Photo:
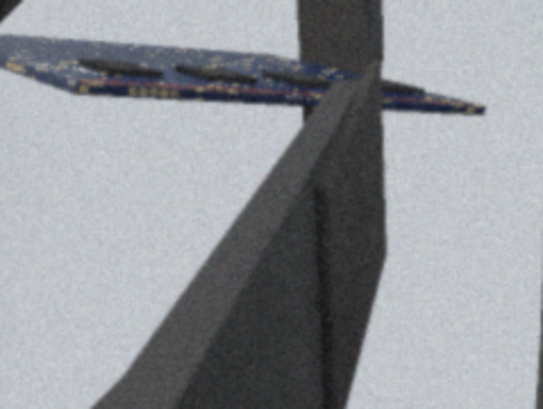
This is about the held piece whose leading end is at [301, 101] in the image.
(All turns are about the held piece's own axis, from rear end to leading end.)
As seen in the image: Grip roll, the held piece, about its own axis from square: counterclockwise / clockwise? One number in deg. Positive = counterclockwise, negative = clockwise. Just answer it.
9
